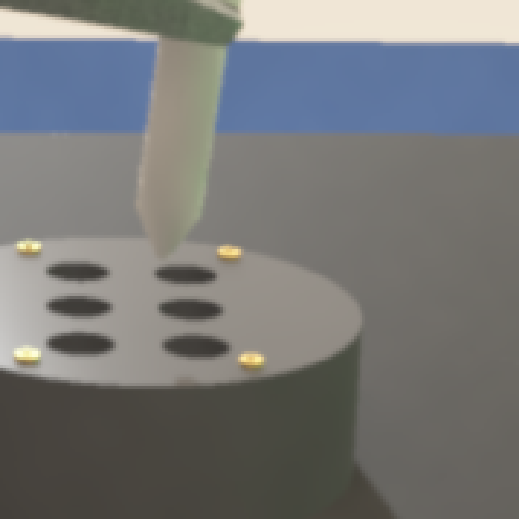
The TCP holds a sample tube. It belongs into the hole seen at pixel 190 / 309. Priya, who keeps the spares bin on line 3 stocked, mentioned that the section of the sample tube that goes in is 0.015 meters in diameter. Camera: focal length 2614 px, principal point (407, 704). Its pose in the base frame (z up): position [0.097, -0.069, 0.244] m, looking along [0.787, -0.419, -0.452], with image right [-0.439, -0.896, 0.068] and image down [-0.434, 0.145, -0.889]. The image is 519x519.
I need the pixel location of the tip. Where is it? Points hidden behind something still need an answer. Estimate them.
(162, 254)

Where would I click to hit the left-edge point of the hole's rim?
(157, 307)

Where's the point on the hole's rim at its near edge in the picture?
(190, 320)

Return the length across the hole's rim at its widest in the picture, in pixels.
66 px

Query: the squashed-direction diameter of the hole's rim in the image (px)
21 px

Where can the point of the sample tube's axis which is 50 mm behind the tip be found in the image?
(188, 74)

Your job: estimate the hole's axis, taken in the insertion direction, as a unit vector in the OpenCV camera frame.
[-0.07, 0.89, 0.45]

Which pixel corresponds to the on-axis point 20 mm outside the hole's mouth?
(193, 229)

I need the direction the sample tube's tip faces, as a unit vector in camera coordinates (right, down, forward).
[-0.18, 0.67, 0.72]

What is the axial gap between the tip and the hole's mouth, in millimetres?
18.4 mm

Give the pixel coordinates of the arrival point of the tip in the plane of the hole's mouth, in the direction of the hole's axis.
(160, 329)

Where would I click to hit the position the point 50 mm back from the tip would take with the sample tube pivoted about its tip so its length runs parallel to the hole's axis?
(167, 39)

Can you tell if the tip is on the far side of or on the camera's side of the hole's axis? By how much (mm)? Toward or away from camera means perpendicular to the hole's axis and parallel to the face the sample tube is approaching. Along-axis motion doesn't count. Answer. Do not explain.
Camera's side, 15.7 mm

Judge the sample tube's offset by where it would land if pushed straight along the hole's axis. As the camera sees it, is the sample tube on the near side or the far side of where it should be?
the near side

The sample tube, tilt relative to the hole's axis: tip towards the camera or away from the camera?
Away

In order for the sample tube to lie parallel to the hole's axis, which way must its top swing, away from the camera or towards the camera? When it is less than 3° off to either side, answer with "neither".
Away

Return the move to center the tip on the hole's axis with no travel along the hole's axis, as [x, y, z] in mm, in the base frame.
[11.9, -12.6, 0.0]

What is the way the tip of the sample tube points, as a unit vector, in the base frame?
[0.36, -0.04, -0.93]

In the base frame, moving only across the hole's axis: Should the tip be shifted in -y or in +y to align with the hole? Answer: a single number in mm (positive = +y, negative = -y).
-12.6

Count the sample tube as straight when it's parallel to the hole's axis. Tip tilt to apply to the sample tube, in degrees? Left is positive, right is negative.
-5°

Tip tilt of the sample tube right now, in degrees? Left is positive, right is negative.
+5°

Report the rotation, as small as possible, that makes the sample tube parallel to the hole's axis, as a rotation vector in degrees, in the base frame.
[3, 21, 0]

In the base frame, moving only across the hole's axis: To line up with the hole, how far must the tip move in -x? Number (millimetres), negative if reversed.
-11.9
